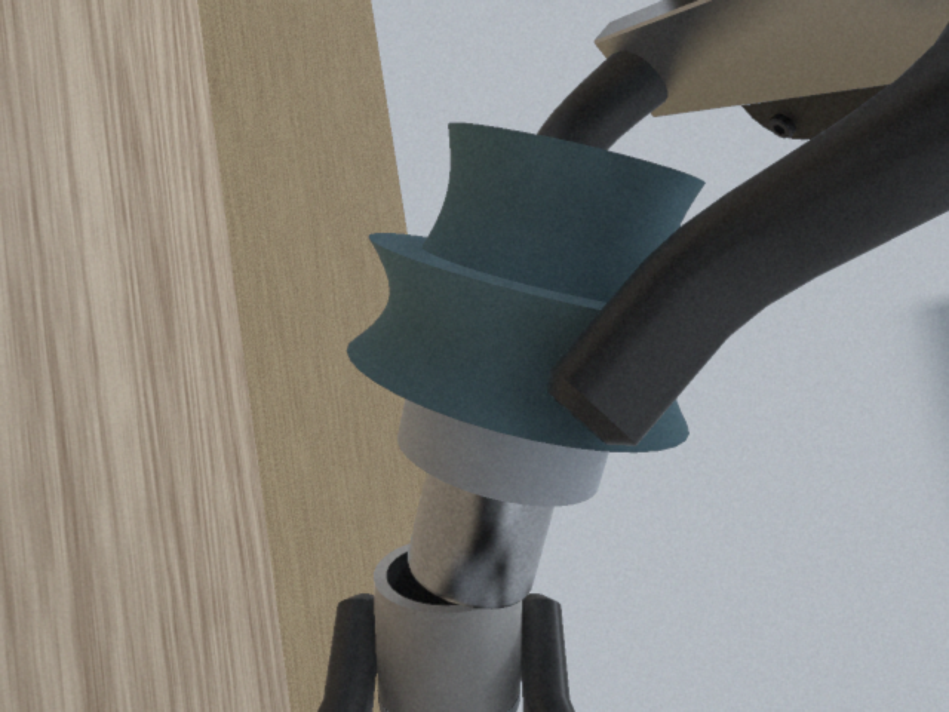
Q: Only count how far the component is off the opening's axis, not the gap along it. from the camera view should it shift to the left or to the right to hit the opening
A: to the left

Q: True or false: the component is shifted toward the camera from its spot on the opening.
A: True

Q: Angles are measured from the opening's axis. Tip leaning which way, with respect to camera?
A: Away from the camera.

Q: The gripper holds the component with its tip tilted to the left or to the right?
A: The tip is tilted to the left.

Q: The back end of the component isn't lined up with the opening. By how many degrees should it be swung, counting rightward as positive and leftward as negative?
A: -13°

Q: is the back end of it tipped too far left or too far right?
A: right
